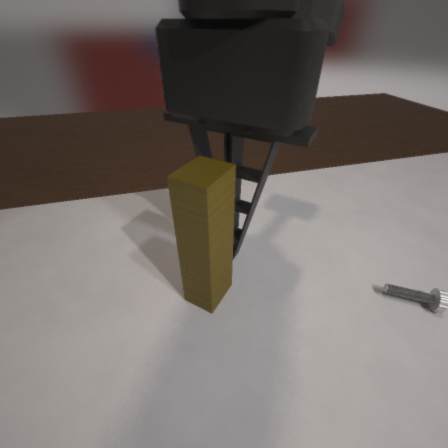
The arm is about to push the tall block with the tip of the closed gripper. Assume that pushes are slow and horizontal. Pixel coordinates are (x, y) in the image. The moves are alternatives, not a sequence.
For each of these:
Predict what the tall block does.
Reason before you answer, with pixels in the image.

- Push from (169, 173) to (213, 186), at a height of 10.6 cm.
Center of mass: (206, 242)
The push is 10.6 cm up, and the edge of the base is 1.4 cm past the center of mass.
Tipping takes table friction over about 0.1, and most tables have more.
Answer: It starts to tip over.

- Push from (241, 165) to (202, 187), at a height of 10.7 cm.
Center of mass: (206, 242)
The push is 10.7 cm up, and the edge of the base is 1.8 cm past the center of mass.
Tipping takes table friction over about 0.2, and most tables have more.
Answer: It starts to tip over.
